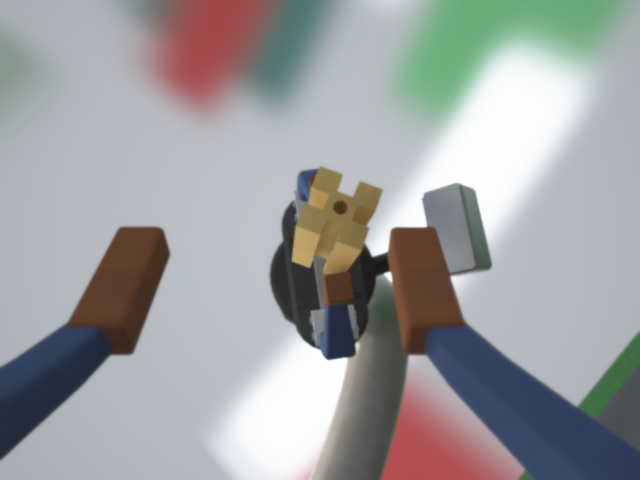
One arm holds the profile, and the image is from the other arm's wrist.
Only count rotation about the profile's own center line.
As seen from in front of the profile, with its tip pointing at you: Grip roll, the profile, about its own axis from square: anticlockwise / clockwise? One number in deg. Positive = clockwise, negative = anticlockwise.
29

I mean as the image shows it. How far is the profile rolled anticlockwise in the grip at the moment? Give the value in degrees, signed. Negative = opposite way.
-29

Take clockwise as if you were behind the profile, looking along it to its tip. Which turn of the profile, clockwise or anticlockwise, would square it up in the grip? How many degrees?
29 degrees clockwise
